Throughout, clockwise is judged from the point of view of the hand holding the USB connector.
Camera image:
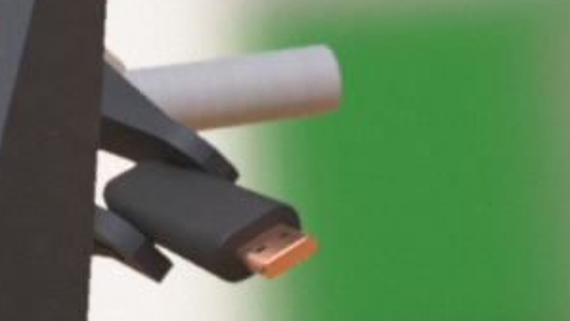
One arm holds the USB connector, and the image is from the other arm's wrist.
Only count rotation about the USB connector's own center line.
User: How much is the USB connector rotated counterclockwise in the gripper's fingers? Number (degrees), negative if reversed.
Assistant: 26

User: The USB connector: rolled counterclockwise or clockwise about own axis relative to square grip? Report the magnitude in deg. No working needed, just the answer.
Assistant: Counterclockwise, 26 degrees
